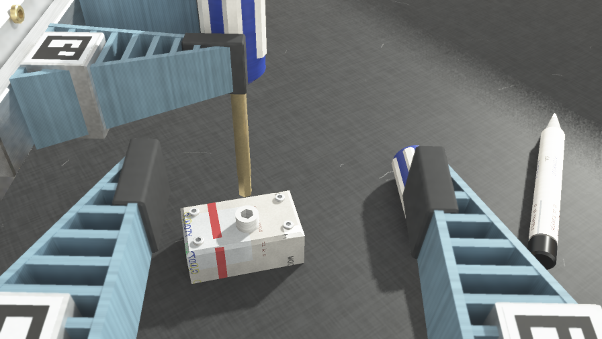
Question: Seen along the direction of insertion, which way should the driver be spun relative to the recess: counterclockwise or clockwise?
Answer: It should be spun counterclockwise.
